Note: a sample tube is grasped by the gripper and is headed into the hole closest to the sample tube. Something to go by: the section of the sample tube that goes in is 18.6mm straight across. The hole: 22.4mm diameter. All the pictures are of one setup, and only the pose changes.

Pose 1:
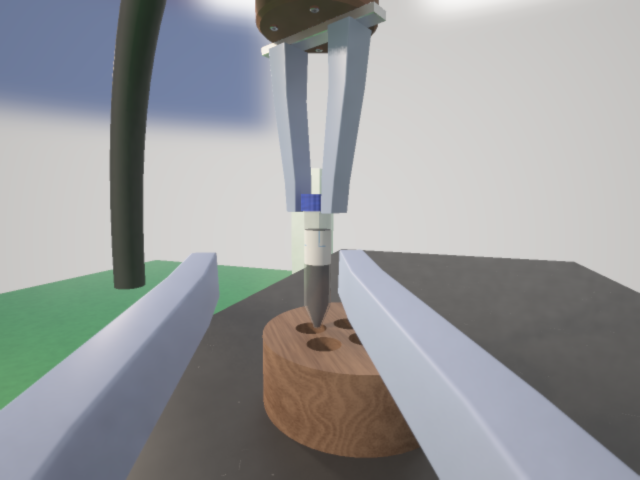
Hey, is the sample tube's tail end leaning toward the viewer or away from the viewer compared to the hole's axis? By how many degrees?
0 deg
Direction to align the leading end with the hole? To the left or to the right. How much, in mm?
Left, 4.5 mm
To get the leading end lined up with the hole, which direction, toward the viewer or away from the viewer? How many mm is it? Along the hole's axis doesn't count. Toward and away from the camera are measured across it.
Toward, 0.9 mm
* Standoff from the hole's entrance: 0.2 mm

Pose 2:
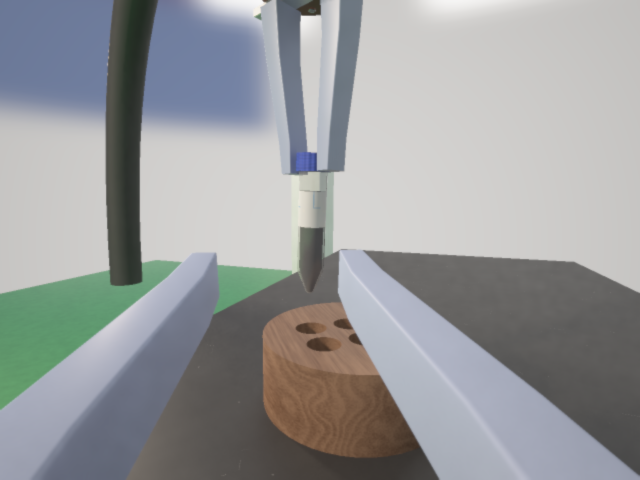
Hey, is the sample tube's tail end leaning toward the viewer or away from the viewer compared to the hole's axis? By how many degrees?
Toward, 3 deg
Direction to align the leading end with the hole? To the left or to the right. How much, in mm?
Right, 1.1 mm
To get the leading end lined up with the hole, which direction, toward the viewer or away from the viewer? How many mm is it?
Away, 1.1 mm
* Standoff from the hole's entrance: 26.5 mm

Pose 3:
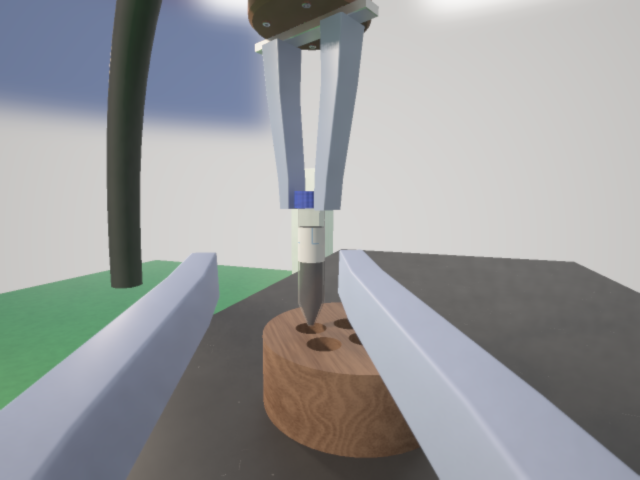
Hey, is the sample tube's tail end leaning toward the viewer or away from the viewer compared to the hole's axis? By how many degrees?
0 deg
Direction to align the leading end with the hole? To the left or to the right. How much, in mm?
0.0 mm
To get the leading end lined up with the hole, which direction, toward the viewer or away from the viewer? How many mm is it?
0.0 mm
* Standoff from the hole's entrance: 2.1 mm

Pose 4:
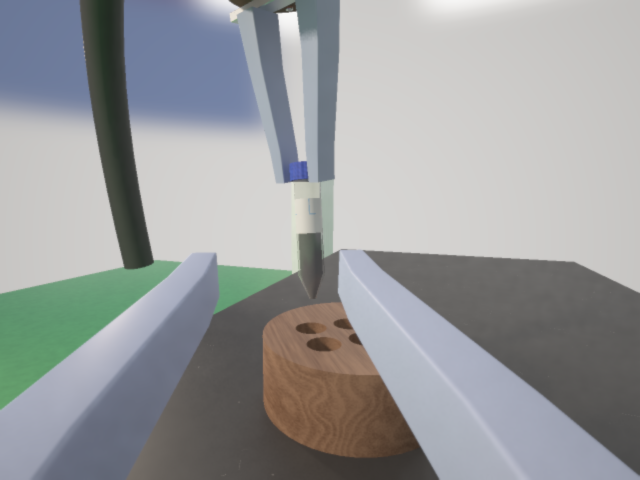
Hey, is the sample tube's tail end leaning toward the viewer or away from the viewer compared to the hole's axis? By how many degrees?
Away, 3 deg
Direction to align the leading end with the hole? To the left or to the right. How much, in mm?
Left, 1.2 mm
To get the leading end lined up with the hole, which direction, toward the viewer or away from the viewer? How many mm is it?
Toward, 1.7 mm
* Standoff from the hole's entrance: 21.3 mm

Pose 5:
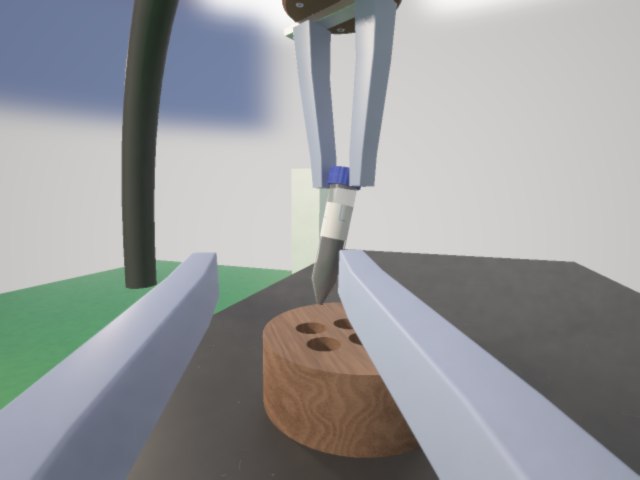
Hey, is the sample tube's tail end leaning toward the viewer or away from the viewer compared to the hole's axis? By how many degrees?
Away, 5 deg
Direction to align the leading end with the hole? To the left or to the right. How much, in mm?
Left, 6.2 mm
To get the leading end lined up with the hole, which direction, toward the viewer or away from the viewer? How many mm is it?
Away, 3.5 mm
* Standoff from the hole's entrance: 18.7 mm
